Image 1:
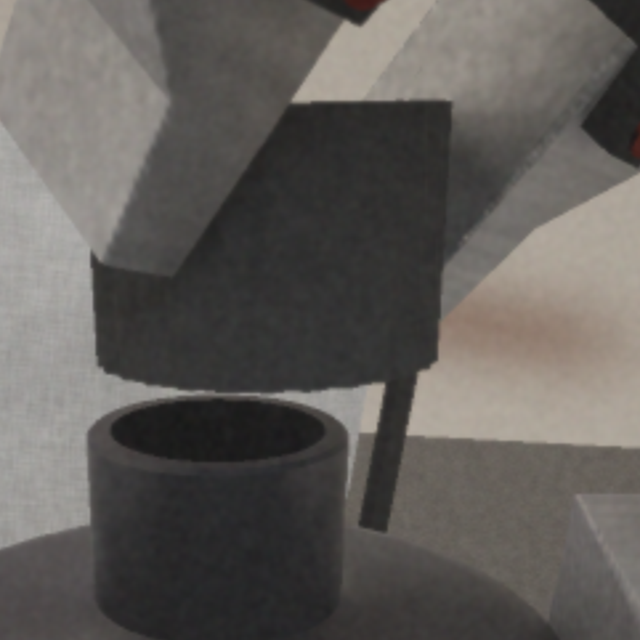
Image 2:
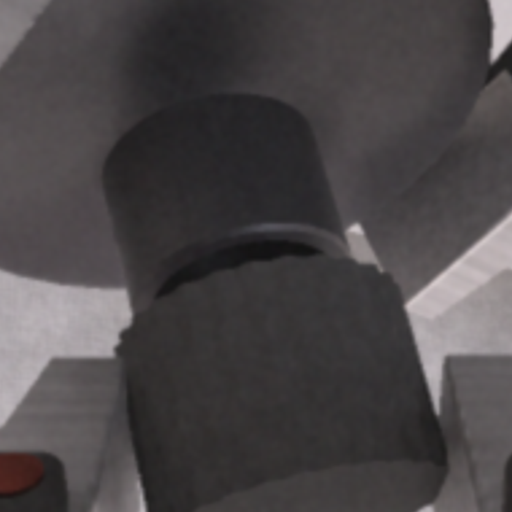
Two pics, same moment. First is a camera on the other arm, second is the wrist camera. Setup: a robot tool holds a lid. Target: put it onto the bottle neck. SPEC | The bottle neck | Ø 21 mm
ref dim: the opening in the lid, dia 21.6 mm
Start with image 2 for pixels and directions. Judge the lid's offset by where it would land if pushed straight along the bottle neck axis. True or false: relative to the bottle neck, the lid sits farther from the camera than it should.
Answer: False
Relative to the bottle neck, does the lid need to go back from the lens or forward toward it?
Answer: Back from the lens, 5 mm.
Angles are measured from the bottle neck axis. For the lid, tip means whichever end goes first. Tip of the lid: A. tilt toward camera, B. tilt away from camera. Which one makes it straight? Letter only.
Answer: B
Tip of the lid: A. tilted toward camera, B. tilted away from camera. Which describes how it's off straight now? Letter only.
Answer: A
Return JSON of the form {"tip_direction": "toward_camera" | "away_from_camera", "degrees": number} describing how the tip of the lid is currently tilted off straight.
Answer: {"tip_direction": "toward_camera", "degrees": 2}
